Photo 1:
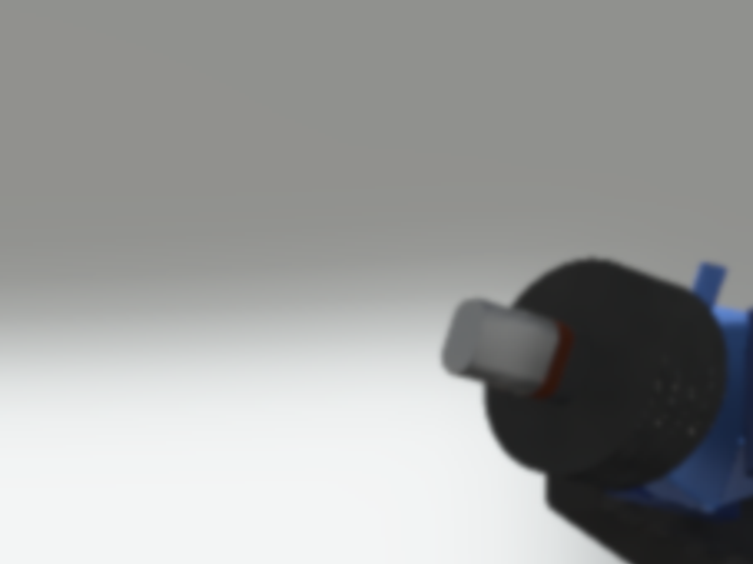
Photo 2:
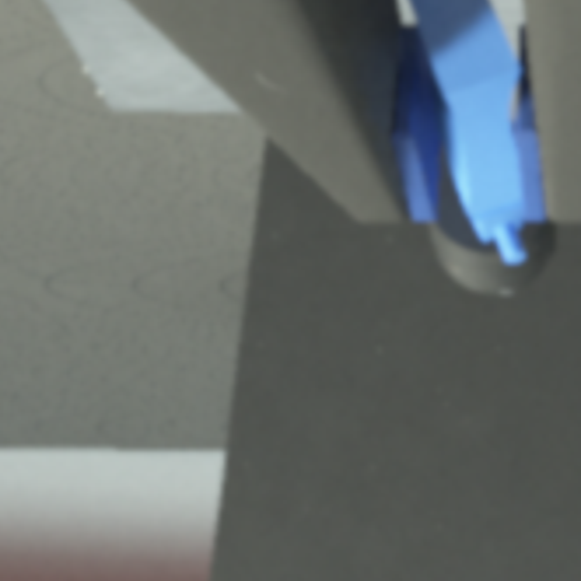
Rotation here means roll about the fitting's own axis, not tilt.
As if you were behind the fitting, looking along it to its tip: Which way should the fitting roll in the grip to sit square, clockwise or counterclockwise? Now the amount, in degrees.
21 degrees clockwise
